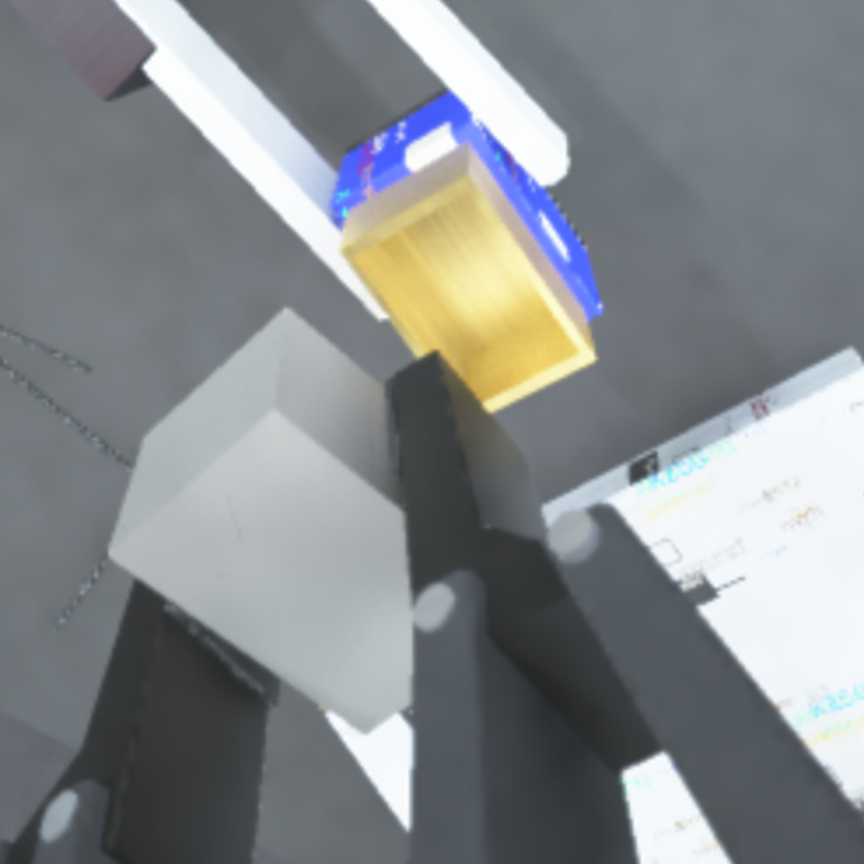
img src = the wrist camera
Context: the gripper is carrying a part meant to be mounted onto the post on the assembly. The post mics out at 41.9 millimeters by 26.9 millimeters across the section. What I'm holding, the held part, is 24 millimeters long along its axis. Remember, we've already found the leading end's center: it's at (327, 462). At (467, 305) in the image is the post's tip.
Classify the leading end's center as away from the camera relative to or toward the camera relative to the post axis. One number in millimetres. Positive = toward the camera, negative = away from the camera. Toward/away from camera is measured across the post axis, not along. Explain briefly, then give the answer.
Leading end at (327, 462), post at (467, 305)
Gap along the axis ≈ 30.4 mm
Pushed straight on, it lands at (349, 351)
Its miss has a component of 57.9 px away from the camera
Scale that way ≈ 4.87 px/mm
Offset = 57.9 / 4.87 = 11.9 mm
Final answer: -11.9
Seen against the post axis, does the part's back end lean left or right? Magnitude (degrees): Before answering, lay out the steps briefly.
Leading end at (327, 462)
20 mm back along its center line: (324, 564)
If it were straight, that would be at (308, 562)
The difference has a component of 15.5 px right
At about 7.56 px/mm, that's 15.5 / 7.56 = 2.1 mm
Its back end leans asin(2.1 / 20) = 6° that way, so its leading end points left
Final answer: 6° right
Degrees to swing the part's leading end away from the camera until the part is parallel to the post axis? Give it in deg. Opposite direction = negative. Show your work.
Leading end at (327, 462)
20 mm back along its center line: (324, 564)
If it were straight, that would be at (308, 562)
The difference has a component of 0.9 px away from the camera
At about 5.94 px/mm, that's 0.9 / 5.94 = 0.2 mm
Its back end leans asin(0.2 / 20) = 1° that way, so its leading end points toward the camera
Final answer: 1
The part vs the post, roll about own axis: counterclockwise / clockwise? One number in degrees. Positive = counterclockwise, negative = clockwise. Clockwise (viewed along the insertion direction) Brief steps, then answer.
Across its leading end, its midline runs from (214, 372) to (433, 545)
Matched to the post, that would run from (235, 355) to (411, 558)
So it's rolled about 11° counterclockwise
Final answer: 11
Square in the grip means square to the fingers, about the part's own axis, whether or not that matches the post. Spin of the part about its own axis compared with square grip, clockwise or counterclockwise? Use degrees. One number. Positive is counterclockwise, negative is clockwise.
9
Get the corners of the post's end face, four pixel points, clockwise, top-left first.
(337, 251), (468, 174), (596, 359), (467, 424)
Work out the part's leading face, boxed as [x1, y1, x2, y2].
[145, 305, 505, 599]
